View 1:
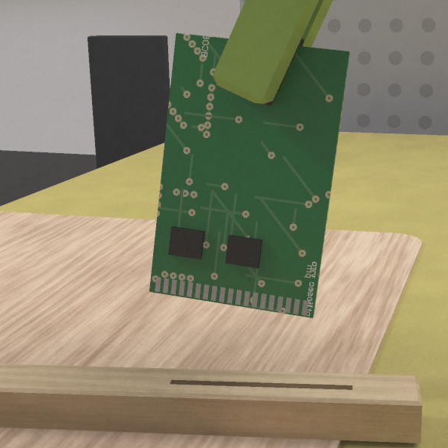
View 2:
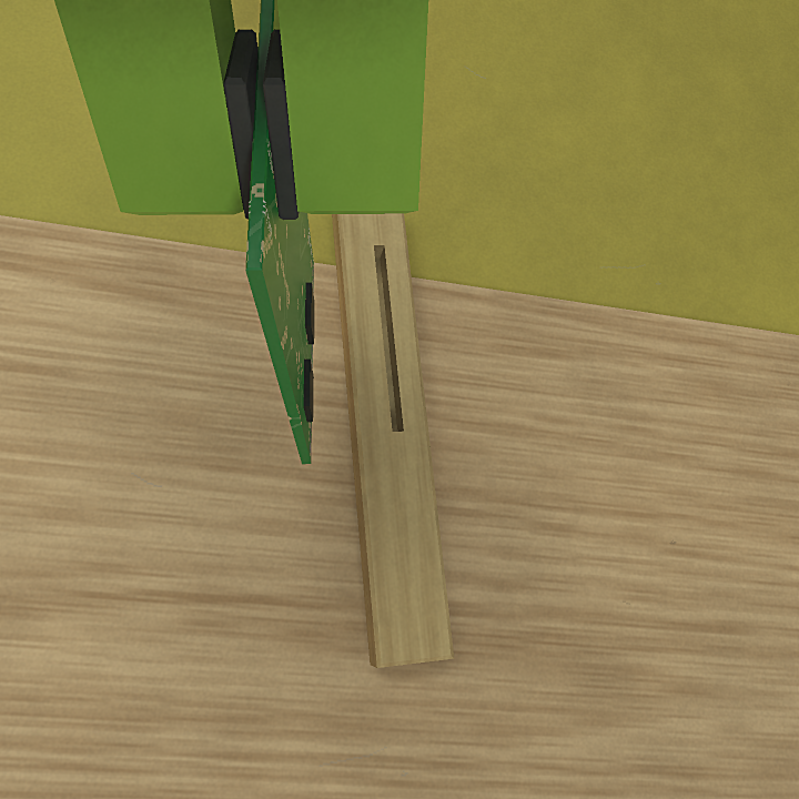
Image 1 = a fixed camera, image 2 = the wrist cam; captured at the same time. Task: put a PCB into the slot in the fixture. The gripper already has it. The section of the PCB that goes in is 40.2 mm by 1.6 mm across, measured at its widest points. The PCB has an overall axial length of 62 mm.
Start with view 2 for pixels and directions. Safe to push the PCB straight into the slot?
No. Tilt the PCB's tail end 10° to the right and 4° toward the viewer, pivoting on its leading end. Turn it 5° anticlockwise, as seen from its tail end. Shift the PCB 13.0 mm to the right and 15.1 mm away from the viewer. Then guide it straight in.
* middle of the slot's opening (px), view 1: [260, 384]
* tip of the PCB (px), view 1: [230, 304]
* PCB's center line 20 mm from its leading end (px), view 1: [240, 222]
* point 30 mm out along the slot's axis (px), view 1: [257, 256]
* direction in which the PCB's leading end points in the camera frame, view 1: [-0.12, 0.98, 0.18]
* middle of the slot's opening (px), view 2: [388, 335]
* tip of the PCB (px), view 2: [308, 359]
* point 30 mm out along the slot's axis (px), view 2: [418, 271]
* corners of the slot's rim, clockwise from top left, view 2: [373, 245], [384, 245], [403, 431], [392, 431]
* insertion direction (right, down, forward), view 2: [-0.18, 0.27, 0.94]
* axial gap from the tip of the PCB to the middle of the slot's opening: 12.5 mm
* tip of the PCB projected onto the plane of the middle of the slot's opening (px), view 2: [304, 379]
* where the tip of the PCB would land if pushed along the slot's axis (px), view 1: [231, 352]
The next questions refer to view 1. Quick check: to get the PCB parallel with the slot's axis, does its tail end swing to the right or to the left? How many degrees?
left, 8°
